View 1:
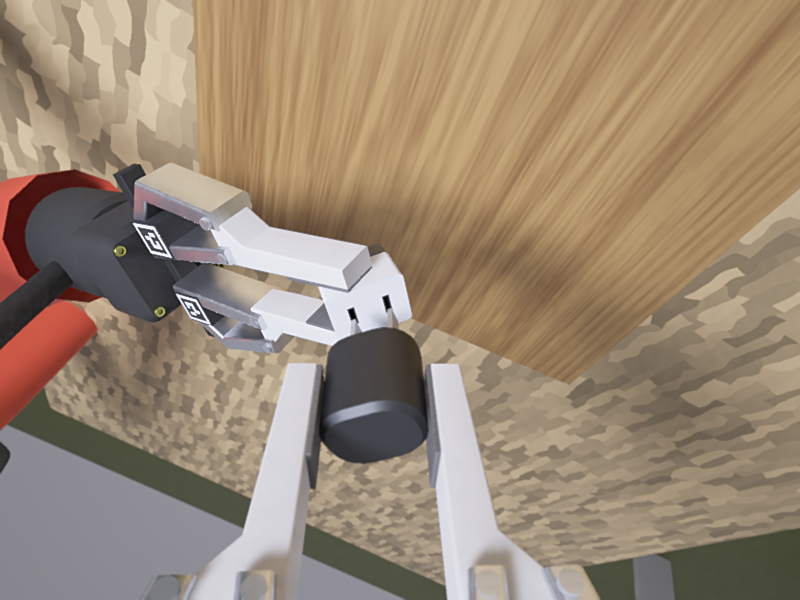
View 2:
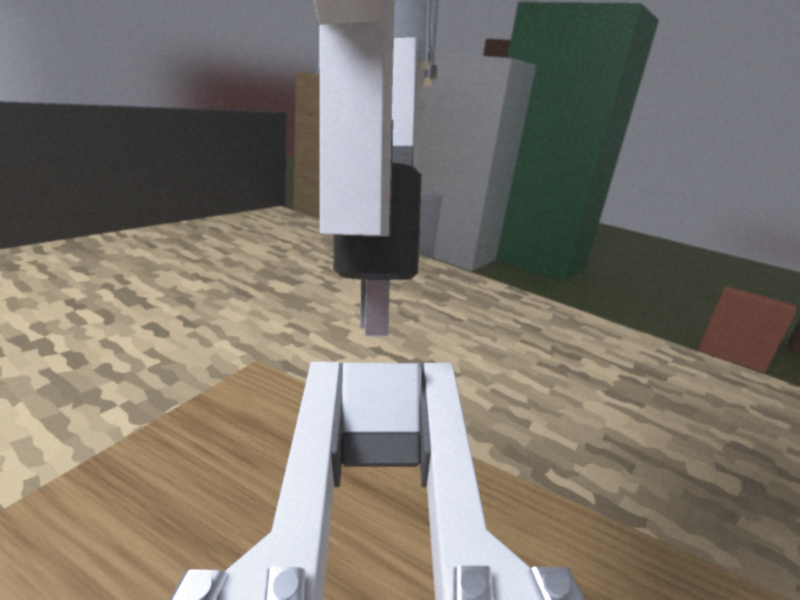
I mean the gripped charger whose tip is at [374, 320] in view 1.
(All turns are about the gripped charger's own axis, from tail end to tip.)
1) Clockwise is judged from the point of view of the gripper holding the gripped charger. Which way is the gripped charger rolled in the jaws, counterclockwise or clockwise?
Counterclockwise

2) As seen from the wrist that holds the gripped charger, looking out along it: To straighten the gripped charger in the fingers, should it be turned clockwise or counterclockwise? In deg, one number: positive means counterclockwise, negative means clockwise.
-22

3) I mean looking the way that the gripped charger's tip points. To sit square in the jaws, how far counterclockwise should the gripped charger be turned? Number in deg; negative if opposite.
-22

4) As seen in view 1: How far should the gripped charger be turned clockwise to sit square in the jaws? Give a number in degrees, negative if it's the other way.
22
